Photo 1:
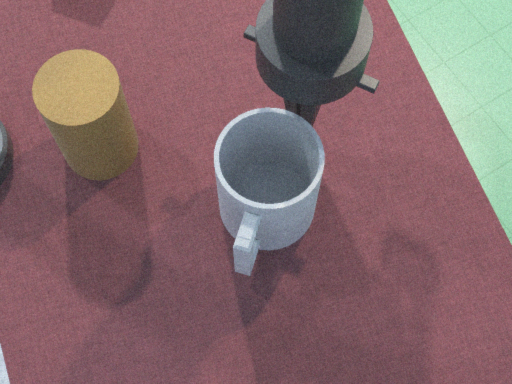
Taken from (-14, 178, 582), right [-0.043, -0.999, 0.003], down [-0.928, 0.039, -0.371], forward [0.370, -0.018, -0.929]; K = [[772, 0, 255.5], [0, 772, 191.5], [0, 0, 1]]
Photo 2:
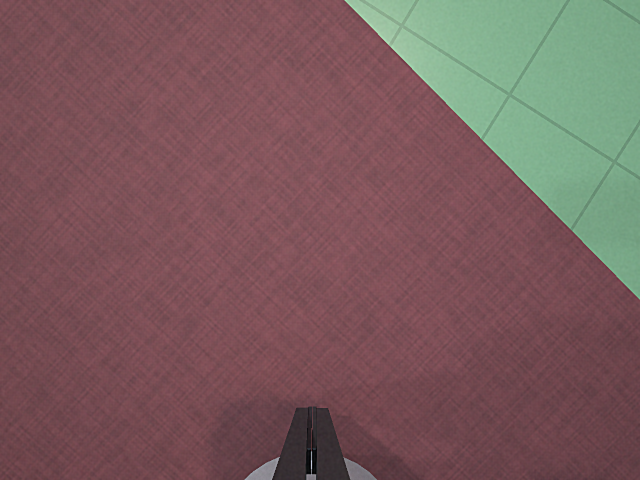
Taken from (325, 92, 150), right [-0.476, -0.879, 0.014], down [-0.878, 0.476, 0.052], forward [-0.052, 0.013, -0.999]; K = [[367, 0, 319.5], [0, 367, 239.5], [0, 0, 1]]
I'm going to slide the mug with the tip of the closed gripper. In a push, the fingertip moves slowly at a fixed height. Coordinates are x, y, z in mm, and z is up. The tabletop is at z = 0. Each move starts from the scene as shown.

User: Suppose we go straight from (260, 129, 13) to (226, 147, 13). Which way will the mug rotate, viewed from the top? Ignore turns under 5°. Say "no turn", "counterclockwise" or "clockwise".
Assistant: no turn

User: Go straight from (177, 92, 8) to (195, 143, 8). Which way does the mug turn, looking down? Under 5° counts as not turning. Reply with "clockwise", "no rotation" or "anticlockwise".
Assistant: no rotation

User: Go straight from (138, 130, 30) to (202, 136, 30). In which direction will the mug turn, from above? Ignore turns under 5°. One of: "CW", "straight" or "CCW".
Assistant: CCW

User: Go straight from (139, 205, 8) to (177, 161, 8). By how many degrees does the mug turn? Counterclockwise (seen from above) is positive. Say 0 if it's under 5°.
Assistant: 22
